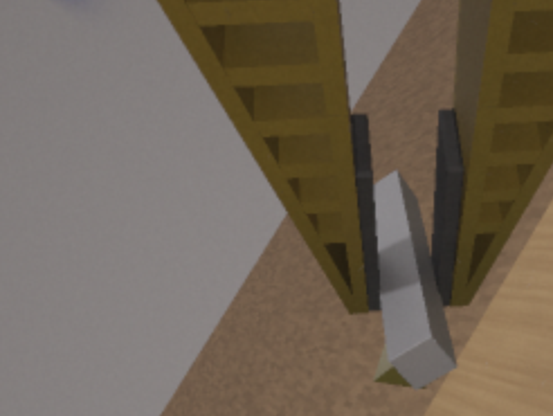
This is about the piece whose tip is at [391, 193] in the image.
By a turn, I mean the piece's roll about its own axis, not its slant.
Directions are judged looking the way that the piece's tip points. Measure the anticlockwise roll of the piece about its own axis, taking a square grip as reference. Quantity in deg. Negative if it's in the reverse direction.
31.6
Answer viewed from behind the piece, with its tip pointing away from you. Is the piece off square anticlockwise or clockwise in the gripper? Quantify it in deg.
31.6° anticlockwise
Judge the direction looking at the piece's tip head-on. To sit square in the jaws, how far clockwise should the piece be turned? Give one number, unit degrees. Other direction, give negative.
-31.6
